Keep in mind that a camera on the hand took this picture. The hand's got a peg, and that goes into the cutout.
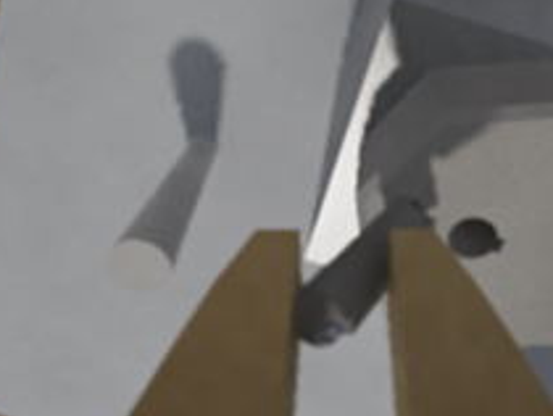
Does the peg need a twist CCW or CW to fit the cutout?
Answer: It needs a 16.4° twist CW.
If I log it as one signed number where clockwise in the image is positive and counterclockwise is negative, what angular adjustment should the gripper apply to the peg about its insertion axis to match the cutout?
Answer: 16.4°
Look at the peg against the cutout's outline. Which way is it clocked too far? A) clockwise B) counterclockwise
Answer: B
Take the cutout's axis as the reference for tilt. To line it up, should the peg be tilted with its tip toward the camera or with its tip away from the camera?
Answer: Tilt it 15.4° with its tip toward the camera.
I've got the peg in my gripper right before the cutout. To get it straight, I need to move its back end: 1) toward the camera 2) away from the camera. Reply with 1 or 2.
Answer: 2
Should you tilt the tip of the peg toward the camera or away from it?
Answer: toward
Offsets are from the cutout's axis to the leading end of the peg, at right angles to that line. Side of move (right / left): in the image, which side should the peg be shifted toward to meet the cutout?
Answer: Right
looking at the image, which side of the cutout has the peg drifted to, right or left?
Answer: left
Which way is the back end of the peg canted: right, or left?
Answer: It's canted left.
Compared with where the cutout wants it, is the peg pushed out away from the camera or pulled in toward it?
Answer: Pulled in
